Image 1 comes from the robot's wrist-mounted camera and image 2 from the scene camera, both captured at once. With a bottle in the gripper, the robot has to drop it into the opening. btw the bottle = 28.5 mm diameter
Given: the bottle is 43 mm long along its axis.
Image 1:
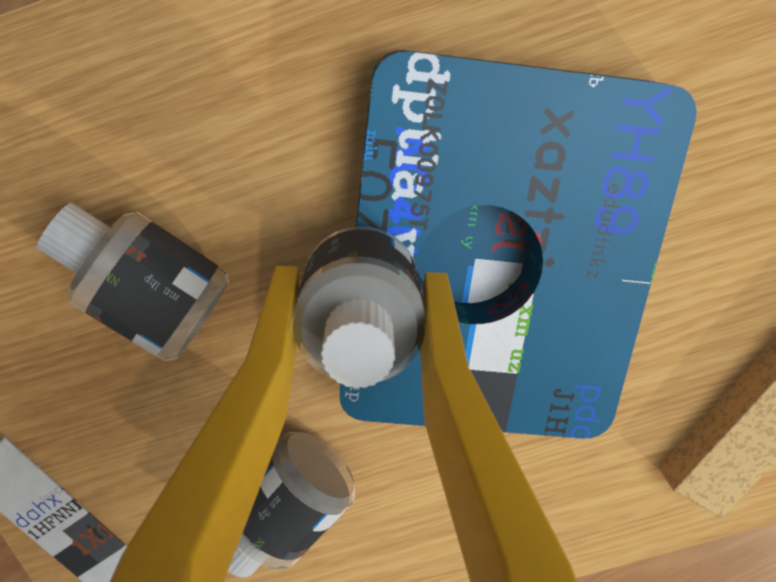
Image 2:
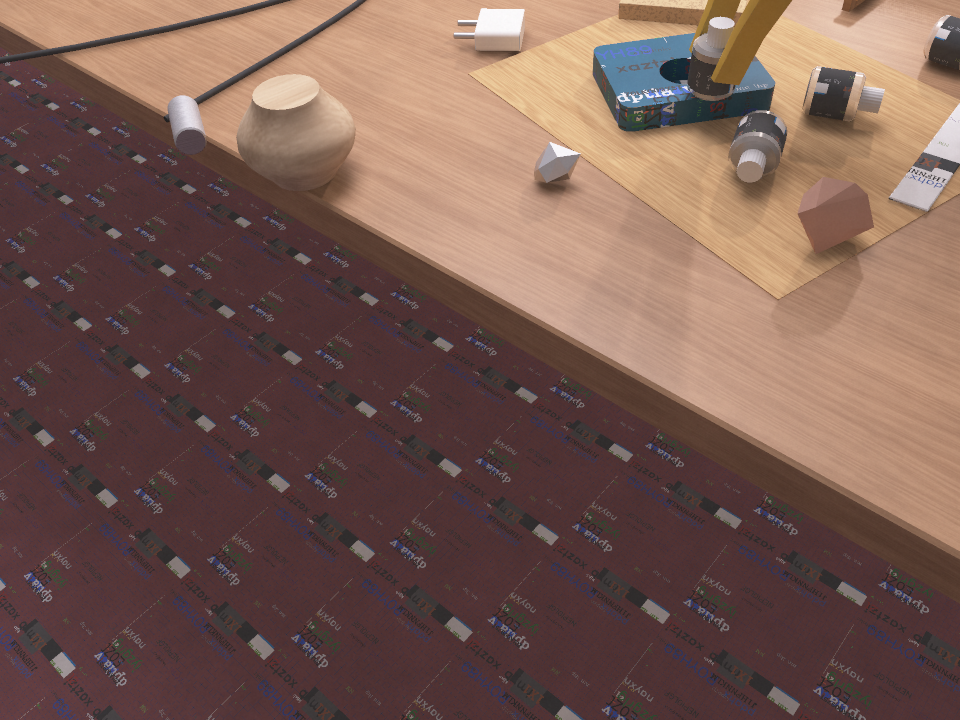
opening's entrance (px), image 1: (480, 266)
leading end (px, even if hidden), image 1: (361, 278)
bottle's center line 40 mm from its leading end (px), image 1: (358, 349)
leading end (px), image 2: (710, 89)
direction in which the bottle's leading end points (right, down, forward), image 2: [0.04, 0.67, 0.75]
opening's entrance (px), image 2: (685, 71)
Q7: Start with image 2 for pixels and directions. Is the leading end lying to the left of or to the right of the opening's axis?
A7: right
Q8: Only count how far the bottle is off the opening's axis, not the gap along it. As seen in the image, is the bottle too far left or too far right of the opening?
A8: Too far right
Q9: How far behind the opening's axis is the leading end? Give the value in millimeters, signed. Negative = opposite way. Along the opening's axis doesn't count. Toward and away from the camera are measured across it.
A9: -26
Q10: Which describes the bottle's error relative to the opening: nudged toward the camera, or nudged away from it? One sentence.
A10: It's nudged toward the camera.
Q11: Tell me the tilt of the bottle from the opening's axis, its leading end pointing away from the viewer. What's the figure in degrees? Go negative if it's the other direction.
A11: +1
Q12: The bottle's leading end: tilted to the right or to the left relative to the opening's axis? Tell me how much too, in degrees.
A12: left, 1 degree
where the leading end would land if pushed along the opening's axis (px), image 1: (361, 273)
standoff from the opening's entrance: 3 mm
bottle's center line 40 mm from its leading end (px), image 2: (721, 27)
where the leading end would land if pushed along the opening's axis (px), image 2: (709, 94)
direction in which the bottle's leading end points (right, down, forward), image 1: [-0.02, -0.37, 0.93]
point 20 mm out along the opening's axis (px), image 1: (494, 294)
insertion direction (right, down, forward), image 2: [0.05, 0.68, 0.73]
